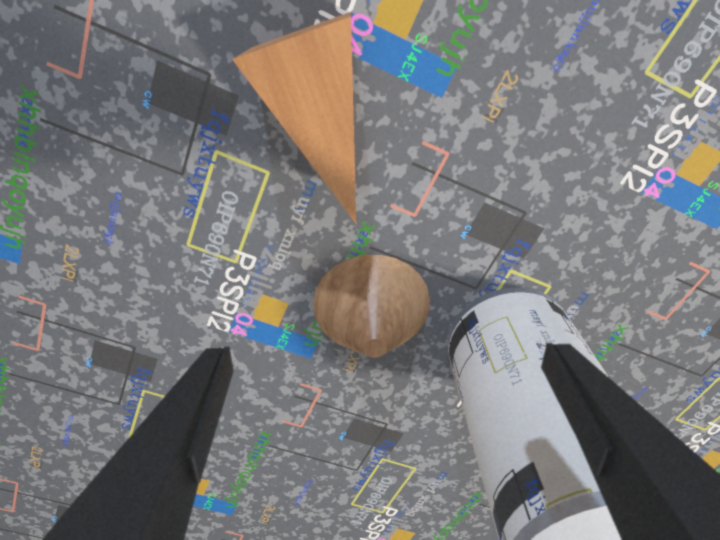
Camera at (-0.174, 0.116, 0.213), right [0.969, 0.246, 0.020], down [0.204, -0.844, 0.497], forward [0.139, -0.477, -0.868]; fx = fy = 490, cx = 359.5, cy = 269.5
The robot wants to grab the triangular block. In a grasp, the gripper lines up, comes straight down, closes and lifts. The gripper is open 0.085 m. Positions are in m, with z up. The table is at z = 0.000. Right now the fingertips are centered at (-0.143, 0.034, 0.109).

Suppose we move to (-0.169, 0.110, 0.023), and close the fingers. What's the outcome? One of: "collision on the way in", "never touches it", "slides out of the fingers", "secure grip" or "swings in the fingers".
slides out of the fingers

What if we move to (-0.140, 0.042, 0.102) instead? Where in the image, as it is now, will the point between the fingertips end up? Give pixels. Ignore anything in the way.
(408, 318)

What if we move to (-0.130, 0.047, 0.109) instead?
(449, 325)

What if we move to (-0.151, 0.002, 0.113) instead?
(334, 444)

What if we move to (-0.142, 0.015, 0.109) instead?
(376, 406)

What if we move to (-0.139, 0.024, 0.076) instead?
(384, 318)

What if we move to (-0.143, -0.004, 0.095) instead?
(355, 415)

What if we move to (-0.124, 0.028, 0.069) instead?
(427, 305)

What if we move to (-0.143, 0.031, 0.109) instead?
(385, 364)
